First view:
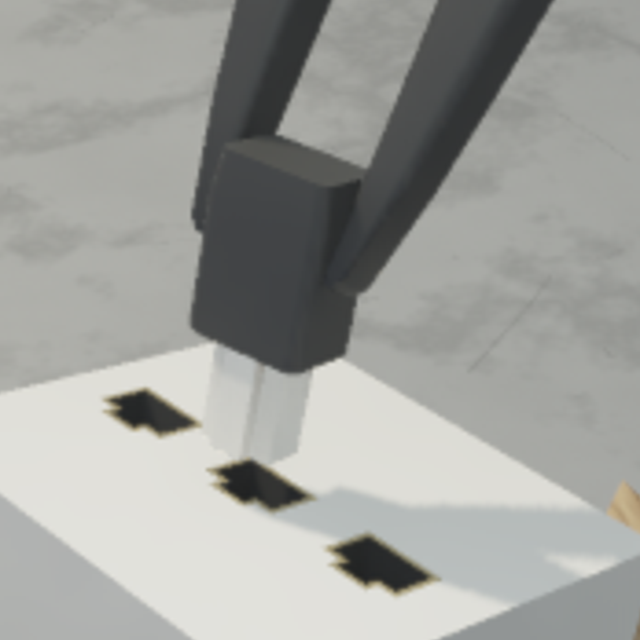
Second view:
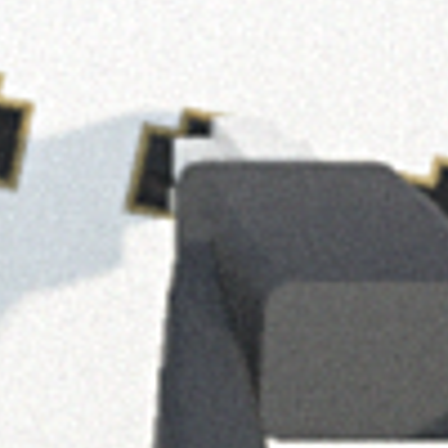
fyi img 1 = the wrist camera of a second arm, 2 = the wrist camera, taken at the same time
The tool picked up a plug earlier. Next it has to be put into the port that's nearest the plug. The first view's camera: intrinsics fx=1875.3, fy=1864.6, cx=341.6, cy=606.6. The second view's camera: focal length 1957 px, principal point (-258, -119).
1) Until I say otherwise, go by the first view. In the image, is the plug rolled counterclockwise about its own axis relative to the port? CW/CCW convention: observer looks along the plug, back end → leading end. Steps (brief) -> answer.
Across its leading end, its midline runs from (215, 428) to (282, 461)
Matched to the port, that would run from (220, 427) to (277, 463)
So it's rolled about 11° counterclockwise
Answer: Yes

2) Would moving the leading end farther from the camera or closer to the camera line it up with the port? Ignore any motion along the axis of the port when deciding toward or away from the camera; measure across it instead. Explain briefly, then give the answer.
The first view: leading end at (248, 444), port at (261, 484)
The second view: leading end at (238, 174), port at (204, 180)
Let g be the gap along the axis, d the offset away from the first view's camera, and s the offset to the right in the first view
s ≈ -2.6 mm
In the first view it looks 5.0 mm out along the axis: 0.88 g + 0.48 d = 5.0
In the second view it looks 1.3 mm out along the axis: 0.36 g + 0.93 d - 0.1 s = 1.3
Solving: g = 6.4 mm, d = -1.4 mm
Answer: Farther

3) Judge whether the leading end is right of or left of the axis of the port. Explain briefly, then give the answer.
Leading end at (248, 444), port at (261, 484)
Gap along the axis ≈ 6.4 mm
Pushed straight in, it lands at (242, 485)
Its miss has a component of 18.6 px left
Scale that way ≈ 7.29 px/mm
Offset = 18.6 / 7.29 = 2.6 mm
Answer: Left

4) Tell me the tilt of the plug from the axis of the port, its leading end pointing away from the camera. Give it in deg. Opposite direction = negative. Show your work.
Leading end at (248, 444)
30 mm back along its center line: (286, 235)
If it were straight, that would be at (279, 237)
The difference has a component of 3.1 px farther from the camera
At about 2.85 px/mm, that's 3.1 / 2.85 = 1.1 mm
Its back end leans asin(1.1 / 30) = 2° that way, so its leading end points closer to the camera
Answer: -2

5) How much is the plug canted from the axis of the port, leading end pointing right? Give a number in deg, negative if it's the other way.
-1

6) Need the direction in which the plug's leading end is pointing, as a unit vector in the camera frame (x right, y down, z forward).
[-0.18, 0.85, 0.49]

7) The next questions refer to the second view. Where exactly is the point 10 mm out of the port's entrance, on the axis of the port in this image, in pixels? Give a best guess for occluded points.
(231, 213)

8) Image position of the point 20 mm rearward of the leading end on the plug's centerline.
(301, 256)

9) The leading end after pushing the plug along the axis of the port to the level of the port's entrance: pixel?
(221, 154)

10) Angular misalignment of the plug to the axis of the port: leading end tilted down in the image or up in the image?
Up

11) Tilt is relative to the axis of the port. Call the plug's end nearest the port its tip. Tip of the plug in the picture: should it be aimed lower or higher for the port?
lower
